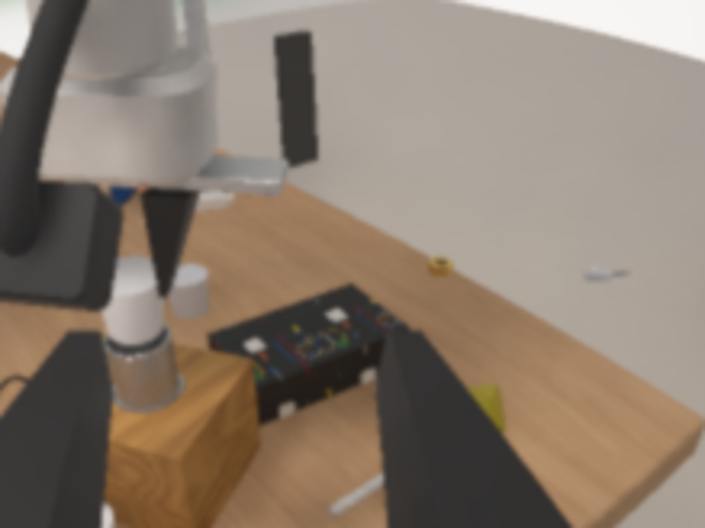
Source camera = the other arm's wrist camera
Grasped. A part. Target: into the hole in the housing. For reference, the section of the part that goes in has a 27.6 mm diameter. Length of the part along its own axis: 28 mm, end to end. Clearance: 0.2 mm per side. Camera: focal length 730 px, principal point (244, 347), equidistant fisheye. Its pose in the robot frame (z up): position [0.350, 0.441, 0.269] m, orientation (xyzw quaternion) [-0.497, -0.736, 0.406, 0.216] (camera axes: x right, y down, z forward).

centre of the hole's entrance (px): (137, 337)
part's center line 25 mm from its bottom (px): (129, 280)
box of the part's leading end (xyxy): [108, 310, 162, 344]
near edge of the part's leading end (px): (138, 343)
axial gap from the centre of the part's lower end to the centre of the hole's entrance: 5 mm
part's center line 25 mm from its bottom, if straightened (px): (125, 278)
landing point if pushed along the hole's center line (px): (137, 336)
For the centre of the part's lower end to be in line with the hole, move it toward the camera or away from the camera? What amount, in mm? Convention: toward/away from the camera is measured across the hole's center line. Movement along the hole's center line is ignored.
Can't tell exactly from this view: somewhere between 9 mm toward and 2 mm away. A closer look or another angle would help.
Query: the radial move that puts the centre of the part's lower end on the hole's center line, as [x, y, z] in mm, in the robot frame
[0.2, 0.1, 0.0]
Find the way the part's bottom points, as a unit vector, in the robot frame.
[-0.03, -0.10, -0.99]
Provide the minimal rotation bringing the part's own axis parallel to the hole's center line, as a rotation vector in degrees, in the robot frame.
[6, -2, 0]
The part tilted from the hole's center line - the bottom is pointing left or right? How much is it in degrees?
left, 3.4 degrees
